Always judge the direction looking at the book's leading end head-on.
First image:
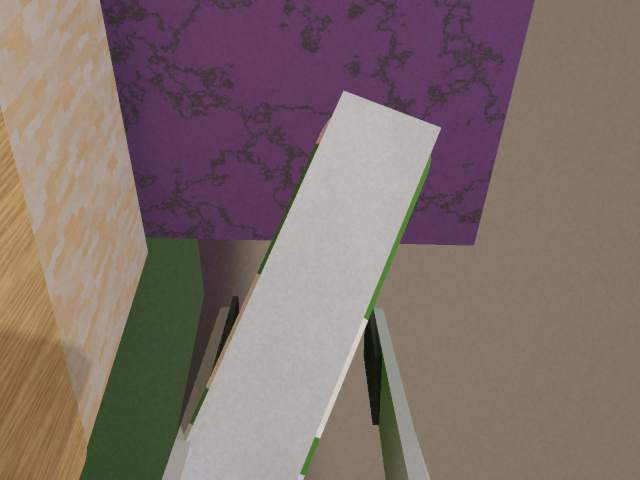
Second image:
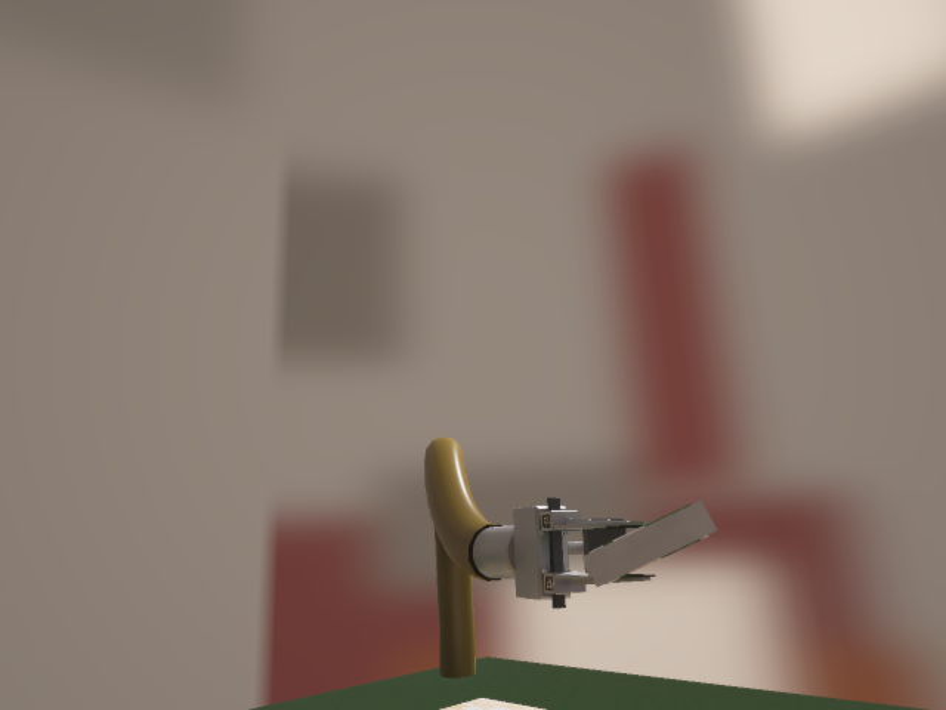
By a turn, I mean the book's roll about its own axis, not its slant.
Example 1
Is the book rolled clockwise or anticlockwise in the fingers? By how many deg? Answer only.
23.3° anticlockwise
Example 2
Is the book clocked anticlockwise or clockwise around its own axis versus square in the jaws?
Anticlockwise
